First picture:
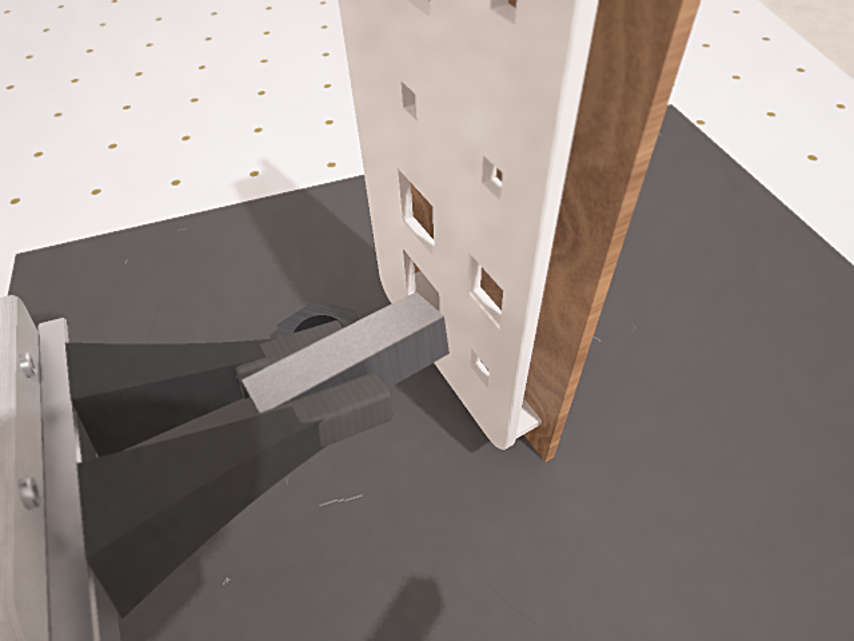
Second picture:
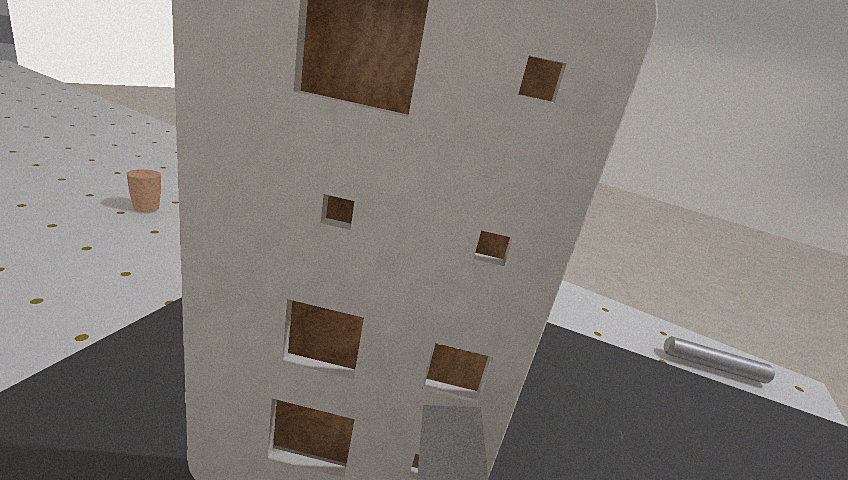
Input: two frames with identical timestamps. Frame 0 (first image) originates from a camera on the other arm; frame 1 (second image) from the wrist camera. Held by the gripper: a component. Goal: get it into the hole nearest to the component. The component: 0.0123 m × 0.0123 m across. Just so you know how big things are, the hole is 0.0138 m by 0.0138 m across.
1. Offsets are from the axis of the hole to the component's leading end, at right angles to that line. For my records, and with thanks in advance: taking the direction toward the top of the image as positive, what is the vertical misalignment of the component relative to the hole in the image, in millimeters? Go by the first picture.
-1.4 mm
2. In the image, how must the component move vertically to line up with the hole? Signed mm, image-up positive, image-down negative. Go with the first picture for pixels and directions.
+1.4 mm
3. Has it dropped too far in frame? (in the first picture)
Yes
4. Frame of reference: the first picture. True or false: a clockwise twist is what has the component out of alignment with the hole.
False
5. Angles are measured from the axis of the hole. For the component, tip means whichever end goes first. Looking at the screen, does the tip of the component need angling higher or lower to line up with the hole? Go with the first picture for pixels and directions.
Lower
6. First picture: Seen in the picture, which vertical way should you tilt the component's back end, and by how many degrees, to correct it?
Up, 2.4°
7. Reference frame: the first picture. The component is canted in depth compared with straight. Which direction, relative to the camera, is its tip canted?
Away from the camera
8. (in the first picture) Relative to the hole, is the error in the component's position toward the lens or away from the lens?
Away from the lens
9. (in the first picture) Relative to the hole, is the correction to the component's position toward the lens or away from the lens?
Toward the lens
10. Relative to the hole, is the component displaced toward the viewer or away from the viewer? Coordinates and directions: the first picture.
Away from the viewer
